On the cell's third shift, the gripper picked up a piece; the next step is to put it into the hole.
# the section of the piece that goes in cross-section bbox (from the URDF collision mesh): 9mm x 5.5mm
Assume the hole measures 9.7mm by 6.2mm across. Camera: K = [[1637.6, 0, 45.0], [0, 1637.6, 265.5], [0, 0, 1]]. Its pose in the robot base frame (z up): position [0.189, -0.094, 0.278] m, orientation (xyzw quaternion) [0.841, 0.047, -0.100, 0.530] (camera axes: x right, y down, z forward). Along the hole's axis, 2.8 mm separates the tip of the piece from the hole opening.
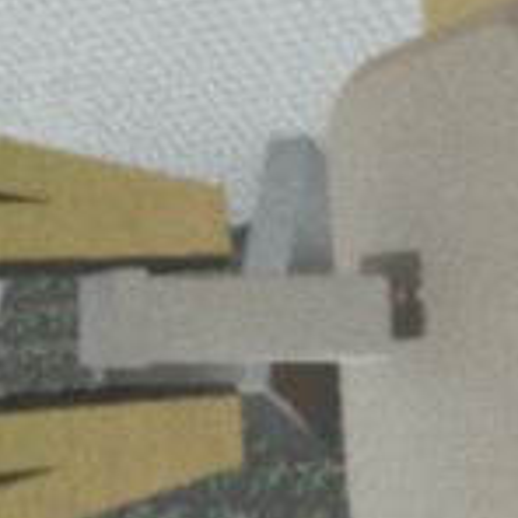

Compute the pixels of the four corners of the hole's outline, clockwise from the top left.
(358, 254), (420, 245), (426, 340), (363, 341)
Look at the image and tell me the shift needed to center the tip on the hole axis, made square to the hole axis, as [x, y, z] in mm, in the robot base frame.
[-0.9, -1.0, -1.8]
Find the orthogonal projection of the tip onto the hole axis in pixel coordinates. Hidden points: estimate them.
(352, 297)
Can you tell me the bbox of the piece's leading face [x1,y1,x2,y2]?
[340, 273, 392, 359]
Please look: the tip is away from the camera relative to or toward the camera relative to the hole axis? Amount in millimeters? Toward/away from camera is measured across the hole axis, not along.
1.8 mm toward
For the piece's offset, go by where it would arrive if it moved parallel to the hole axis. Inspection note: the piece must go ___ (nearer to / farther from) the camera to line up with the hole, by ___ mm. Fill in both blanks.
Farther from, 1.8 mm
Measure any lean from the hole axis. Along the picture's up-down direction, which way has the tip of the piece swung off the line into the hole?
Downward
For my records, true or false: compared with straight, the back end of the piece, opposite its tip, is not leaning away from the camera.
False
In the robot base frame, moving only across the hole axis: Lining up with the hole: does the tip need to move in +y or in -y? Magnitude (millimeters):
1.0 mm -y
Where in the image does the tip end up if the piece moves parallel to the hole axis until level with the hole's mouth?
(403, 315)
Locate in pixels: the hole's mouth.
(390, 295)
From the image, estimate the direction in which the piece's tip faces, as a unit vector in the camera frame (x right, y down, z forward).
[0.98, 0.00, 0.18]
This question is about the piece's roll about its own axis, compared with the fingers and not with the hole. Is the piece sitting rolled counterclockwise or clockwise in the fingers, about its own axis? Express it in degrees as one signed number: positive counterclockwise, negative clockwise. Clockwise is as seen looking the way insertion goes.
0.1
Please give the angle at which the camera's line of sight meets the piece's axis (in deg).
68.4
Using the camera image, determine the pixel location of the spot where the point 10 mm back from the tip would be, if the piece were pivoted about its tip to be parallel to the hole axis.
(223, 325)
